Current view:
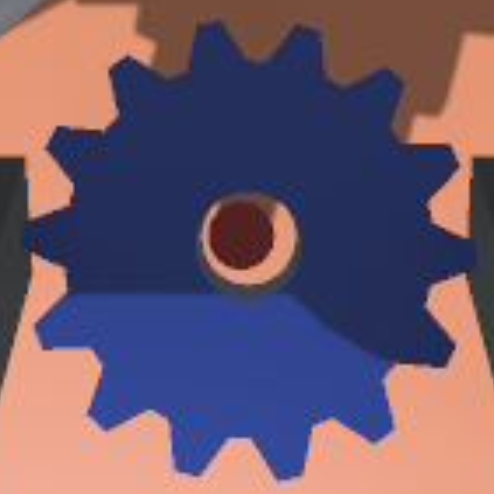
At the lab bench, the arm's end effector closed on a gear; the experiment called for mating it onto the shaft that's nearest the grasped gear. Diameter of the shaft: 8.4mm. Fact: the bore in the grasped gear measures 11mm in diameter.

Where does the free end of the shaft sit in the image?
[241, 235]
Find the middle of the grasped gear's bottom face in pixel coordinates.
[248, 236]
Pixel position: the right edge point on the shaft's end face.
[274, 235]
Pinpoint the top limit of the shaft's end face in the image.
[241, 202]
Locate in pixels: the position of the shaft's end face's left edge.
[207, 235]
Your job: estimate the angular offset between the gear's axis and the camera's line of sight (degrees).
3 degrees
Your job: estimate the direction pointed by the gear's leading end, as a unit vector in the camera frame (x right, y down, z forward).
[0.00, 0.15, 0.99]
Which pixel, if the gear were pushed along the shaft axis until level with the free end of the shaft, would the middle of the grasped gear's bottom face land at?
[248, 232]
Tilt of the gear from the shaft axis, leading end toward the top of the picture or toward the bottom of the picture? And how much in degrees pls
0 degrees
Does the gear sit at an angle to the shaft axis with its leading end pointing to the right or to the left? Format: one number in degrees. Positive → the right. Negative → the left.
0
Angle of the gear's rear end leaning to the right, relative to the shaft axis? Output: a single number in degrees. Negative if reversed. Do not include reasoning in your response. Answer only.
0
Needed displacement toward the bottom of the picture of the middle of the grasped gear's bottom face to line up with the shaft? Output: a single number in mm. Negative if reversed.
0.4
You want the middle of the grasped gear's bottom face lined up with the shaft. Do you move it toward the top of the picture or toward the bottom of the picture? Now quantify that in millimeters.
Down, 0.4 mm
